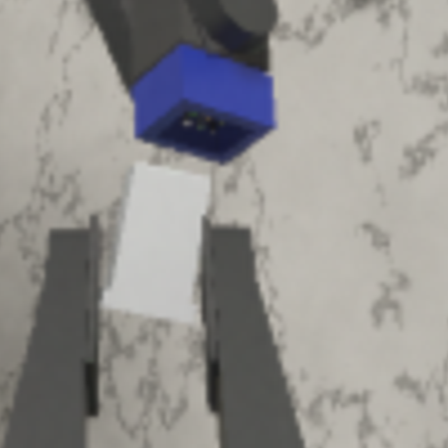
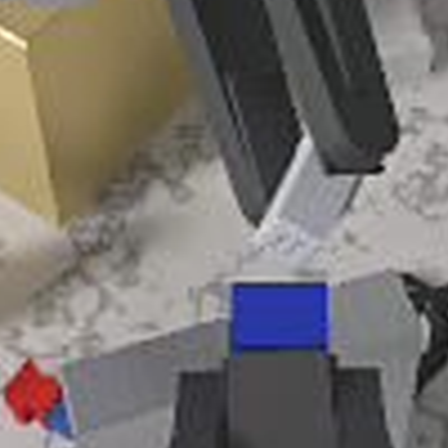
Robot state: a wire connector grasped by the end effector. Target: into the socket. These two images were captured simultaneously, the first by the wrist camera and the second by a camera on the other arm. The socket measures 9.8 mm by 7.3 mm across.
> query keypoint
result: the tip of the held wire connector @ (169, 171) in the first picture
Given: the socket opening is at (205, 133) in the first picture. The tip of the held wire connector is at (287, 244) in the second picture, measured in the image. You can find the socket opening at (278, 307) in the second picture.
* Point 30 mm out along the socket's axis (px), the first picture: (216, 385)
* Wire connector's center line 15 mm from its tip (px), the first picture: (144, 304)
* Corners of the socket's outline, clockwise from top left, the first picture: (154, 136), (187, 109), (255, 130), (221, 156)
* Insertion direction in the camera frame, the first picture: [-0.03, -0.77, 0.64]
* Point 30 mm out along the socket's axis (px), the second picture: (276, 93)
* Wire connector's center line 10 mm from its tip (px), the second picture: (320, 177)
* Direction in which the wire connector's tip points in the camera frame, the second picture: [-0.39, 0.71, -0.59]
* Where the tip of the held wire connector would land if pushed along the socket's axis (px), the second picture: (288, 290)
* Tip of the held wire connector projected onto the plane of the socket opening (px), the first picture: (168, 127)

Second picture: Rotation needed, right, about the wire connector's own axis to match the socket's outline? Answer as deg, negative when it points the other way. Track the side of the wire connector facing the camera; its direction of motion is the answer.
-21

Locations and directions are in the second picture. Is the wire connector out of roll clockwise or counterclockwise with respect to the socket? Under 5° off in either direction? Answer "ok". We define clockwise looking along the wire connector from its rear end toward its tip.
Counterclockwise

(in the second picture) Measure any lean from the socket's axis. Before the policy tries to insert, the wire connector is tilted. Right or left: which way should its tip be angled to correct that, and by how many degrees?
Right, 25 degrees

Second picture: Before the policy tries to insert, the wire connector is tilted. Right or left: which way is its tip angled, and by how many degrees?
Left, 25 degrees

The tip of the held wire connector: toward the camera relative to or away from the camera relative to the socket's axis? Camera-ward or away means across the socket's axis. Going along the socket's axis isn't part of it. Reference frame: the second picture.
Toward

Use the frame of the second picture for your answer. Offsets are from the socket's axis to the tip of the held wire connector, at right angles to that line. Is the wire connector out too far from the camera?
No
